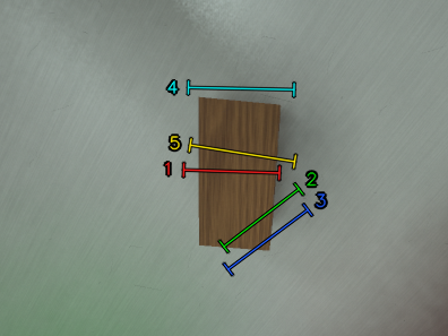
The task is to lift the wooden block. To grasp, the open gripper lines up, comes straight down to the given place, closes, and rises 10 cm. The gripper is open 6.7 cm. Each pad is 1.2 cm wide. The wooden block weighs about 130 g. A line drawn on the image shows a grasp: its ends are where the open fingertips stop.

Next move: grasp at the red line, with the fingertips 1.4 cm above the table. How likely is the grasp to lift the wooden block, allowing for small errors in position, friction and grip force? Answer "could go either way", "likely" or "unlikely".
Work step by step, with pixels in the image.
Open fingertips: (183, 169) and (279, 173)
Way in: clear.
The fingers overlap it by 4.1 cm from their tips.
Width at the pads: 4.5 cm
Once gripped, the pads press on it head-on.
Weight: about 130 g
Center of mass: (241, 172), 0.2 cm horizontally from the middle of where it's gripped
The pads can hold that.
Answer: likely
